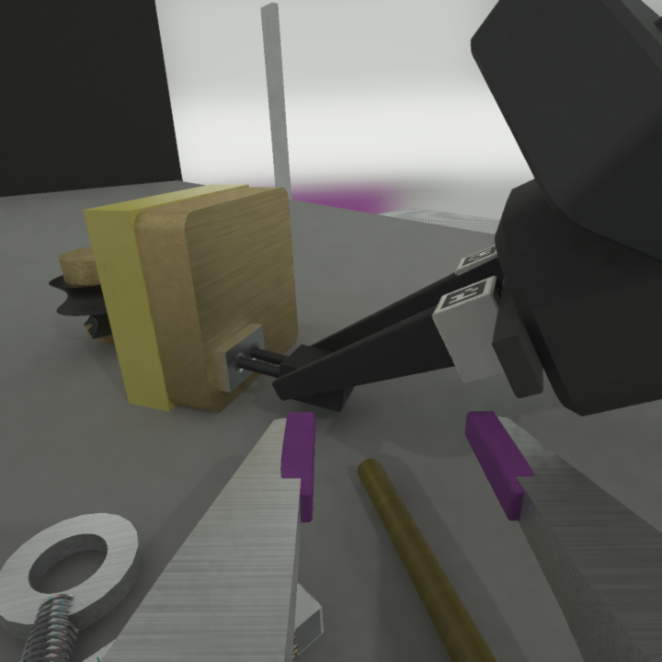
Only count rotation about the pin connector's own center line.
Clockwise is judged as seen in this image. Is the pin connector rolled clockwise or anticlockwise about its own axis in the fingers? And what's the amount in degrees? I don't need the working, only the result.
Clockwise, 8°
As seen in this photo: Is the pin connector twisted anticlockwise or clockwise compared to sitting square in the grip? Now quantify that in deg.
Clockwise, 8°
